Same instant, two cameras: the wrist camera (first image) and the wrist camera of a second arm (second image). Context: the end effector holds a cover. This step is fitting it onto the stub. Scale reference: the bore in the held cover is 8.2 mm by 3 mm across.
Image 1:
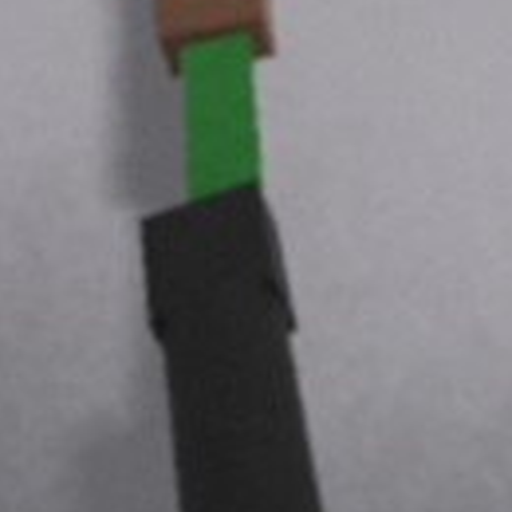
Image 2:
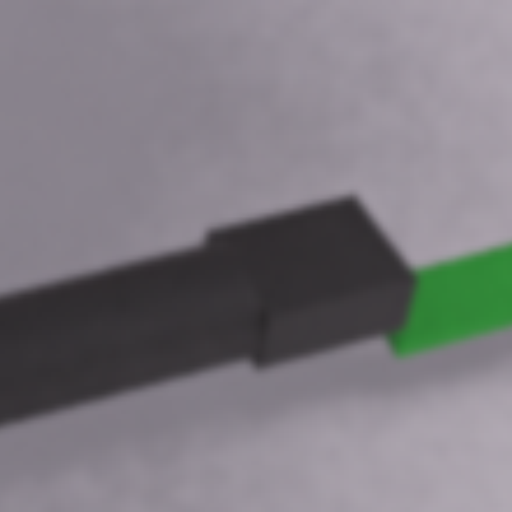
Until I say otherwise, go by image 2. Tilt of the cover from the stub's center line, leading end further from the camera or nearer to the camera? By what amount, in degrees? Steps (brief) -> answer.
If it were straight, the cover would be seen about 71° from end-on
It's seen about 62° from end-on
Its tail end leans 71 - 62 = 9° nearer to the camera, so its leading end points further from the camera
=> 9° further

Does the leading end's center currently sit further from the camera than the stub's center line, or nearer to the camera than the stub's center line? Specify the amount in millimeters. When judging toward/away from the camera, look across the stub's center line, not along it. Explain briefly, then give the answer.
Image 2: leading end at [381, 261], stub at [381, 320]
Image 1: leading end at [208, 222], stub at [230, 275]
Let g be the gap along the axis, d the offset away from image 2's camera, and s the offset downward in image 2
s ≈ -5.1 mm
In image 2 it looks -1.4 mm out along the axis: 0.95 g + 0.32 d = -1.4
In image 1 it looks -1.8 mm across the axis (right is positive): -0.4 d + 0.92 s = -1.8
Solving: g = 1.0 mm, d = -7.2 mm
=> 7.2 mm nearer
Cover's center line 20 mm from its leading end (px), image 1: [229, 365]
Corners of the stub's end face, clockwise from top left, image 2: [366, 281], [398, 344], [396, 359], [363, 297]
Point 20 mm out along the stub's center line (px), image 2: [175, 377]
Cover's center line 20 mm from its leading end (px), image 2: [179, 314]
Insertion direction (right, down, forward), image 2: [0.94, -0.27, 0.21]
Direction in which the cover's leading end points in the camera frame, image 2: [0.89, -0.26, 0.36]
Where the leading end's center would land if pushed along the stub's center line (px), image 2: [392, 258]
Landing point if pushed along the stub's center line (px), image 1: [208, 214]

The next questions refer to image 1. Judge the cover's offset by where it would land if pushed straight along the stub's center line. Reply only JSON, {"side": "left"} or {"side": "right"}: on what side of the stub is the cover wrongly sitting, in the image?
{"side": "left"}

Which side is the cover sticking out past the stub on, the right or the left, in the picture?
left
